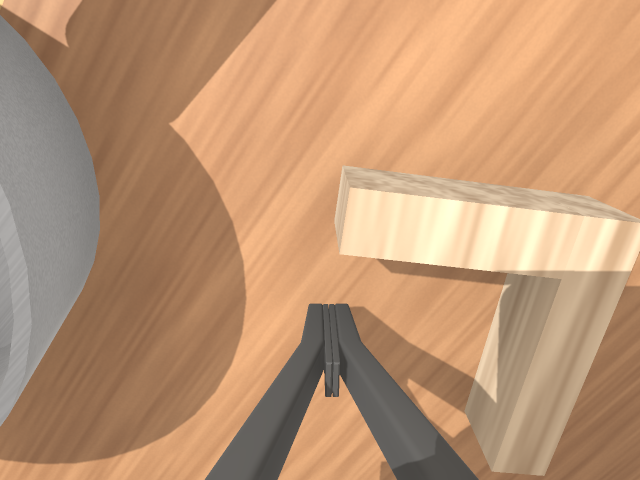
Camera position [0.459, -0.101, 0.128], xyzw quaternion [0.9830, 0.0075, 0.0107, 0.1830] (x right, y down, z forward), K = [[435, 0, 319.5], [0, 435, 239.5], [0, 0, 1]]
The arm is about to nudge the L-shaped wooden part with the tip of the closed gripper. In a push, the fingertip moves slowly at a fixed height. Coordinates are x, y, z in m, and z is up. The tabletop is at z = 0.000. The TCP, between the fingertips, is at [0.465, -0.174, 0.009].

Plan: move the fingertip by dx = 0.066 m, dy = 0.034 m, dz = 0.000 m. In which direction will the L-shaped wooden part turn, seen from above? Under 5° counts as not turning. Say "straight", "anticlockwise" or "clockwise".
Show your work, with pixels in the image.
The push goes from [328, 318] to [557, 218].
In the image, it goes mostly right.
The center of mass is at [503, 291]. Projected to the push's height, it's at [498, 285].
The push's line passes above the center of mass.
Pushing right, above the center of mass, turns it clockwise.
Answer: clockwise
